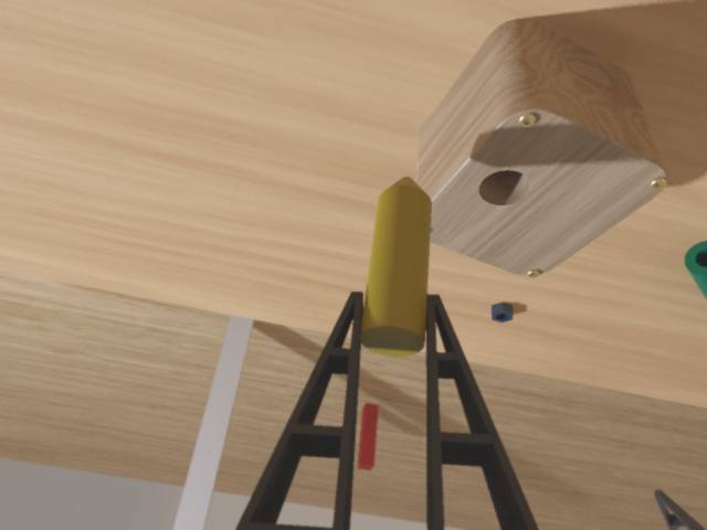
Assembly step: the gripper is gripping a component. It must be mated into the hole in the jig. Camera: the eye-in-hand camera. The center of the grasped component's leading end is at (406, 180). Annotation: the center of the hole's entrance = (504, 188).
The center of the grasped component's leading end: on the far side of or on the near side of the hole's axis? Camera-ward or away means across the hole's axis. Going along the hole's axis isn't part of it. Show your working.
Tip at (406, 180), hole at (504, 188)
Gap along the axis ≈ 12.2 mm
Pushed straight in, it lands at (408, 153)
Its miss has a component of 40.0 px to the near side
Scale that way ≈ 2.17 px/mm
Offset = 40.0 / 2.17 = 18.4 mm
Final answer: Near side
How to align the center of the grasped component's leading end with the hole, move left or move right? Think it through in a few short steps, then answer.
Tip at (406, 180), hole at (504, 188)
Gap along the axis ≈ 12.2 mm
Pushed straight in, it lands at (408, 153)
Its miss has a component of 95.2 px left
Scale that way ≈ 3.05 px/mm
Offset = 95.2 / 3.05 = 31.2 mm
Final answer: Right
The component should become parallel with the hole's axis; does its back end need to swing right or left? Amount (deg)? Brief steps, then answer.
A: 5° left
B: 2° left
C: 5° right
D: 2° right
Tip at (406, 180)
50 mm back along its center line: (393, 320)
If it were straight, that would be at (399, 319)
The difference has a component of 5.8 px left
At about 3.87 px/mm, that's 5.8 / 3.87 = 1.5 mm
Its back end leans asin(1.5 / 50) = 2° that way, so its tip points right
Final answer: D
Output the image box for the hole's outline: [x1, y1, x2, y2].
[478, 170, 530, 205]
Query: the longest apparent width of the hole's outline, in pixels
52 px
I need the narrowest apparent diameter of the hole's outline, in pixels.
34 px
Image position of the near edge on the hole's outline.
(505, 170)
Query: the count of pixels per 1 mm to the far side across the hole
2.0
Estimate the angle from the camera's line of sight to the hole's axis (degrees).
46°
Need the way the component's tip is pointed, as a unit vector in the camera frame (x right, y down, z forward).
[0.12, -0.81, 0.58]
